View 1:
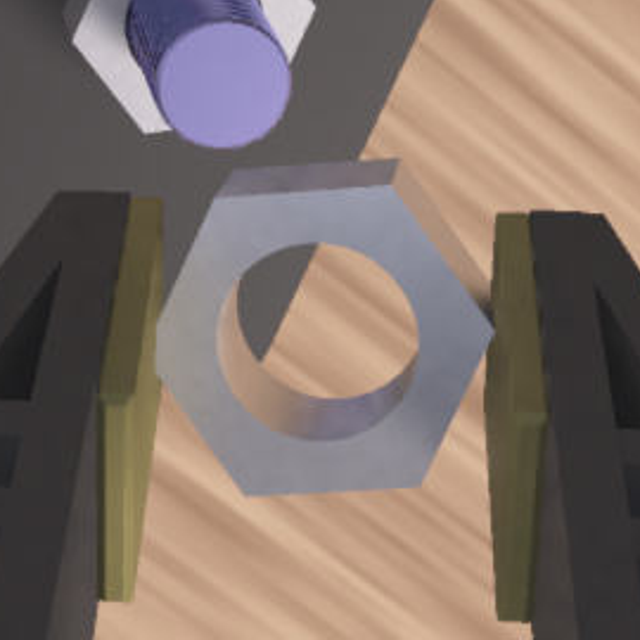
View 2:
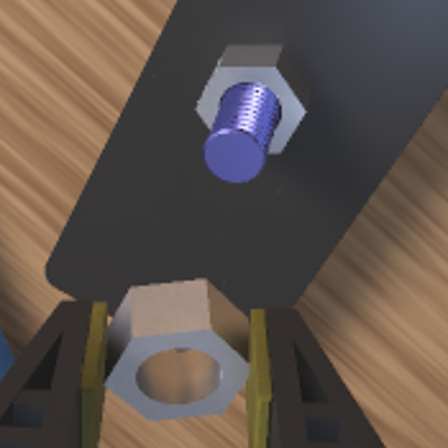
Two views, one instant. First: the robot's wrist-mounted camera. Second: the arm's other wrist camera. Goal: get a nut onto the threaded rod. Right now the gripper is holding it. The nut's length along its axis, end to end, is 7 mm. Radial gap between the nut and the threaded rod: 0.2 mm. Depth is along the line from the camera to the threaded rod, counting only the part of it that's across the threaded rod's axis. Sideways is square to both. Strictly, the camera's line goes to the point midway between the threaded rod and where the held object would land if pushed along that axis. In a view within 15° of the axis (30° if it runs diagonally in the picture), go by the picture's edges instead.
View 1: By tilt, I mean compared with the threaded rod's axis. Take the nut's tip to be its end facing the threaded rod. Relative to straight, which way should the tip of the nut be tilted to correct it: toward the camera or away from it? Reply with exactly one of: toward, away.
toward

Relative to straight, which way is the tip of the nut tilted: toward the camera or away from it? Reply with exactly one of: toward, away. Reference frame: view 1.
away

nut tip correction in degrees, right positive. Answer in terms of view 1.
-10

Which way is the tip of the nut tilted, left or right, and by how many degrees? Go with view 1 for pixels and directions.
Right, 10 degrees

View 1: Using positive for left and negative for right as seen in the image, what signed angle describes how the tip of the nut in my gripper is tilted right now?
-10°
